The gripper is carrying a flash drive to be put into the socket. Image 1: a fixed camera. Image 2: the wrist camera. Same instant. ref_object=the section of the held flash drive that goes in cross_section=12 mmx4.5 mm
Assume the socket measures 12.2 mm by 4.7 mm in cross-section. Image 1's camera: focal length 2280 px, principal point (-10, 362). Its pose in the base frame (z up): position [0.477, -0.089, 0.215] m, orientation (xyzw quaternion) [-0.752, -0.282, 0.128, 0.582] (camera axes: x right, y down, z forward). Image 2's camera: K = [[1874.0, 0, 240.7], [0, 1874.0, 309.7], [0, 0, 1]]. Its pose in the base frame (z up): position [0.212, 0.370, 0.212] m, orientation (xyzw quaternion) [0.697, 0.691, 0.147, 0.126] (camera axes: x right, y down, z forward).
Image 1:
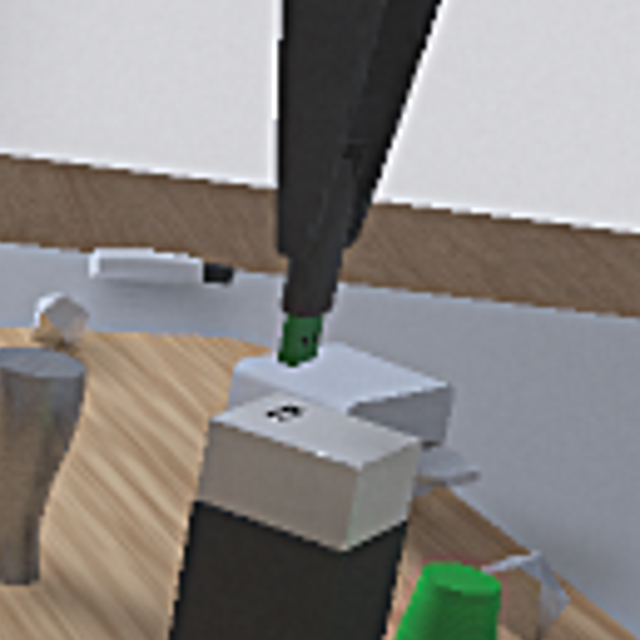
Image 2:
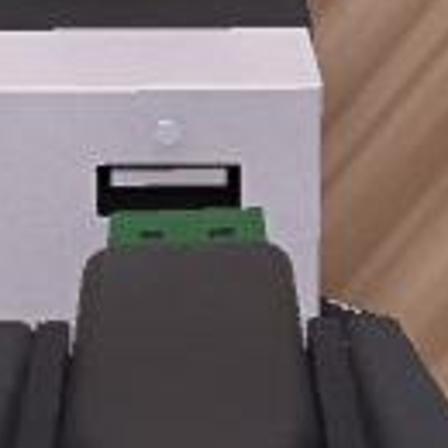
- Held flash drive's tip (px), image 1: (296, 360)
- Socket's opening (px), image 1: (285, 412)
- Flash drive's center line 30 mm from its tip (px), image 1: (320, 234)
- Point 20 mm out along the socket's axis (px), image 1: (301, 330)
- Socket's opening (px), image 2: (168, 190)
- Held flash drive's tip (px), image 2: (187, 236)
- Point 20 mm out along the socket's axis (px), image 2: (167, 276)
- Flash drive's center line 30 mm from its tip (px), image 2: (189, 397)
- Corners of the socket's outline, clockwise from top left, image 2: (95, 164), (240, 162), (240, 215), (97, 217)
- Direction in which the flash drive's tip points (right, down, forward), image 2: [-0.03, -0.38, 0.93]
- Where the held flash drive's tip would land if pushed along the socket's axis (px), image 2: (186, 186)
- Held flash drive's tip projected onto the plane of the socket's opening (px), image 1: (287, 411)

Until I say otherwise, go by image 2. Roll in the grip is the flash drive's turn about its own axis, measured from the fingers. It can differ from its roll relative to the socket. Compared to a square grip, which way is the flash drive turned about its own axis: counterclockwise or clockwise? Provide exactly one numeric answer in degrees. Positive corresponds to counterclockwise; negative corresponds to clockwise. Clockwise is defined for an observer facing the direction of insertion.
+1.6

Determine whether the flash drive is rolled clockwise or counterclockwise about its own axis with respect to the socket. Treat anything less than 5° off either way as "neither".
neither

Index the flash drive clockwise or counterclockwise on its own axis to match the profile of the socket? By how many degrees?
Clockwise, 1.6°

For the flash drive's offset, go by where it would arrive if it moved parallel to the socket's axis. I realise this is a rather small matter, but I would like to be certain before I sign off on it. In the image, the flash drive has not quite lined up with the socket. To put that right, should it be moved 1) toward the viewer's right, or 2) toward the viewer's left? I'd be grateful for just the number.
2

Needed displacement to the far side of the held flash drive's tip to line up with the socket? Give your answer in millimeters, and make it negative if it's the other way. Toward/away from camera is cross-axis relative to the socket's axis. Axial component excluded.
+0.4
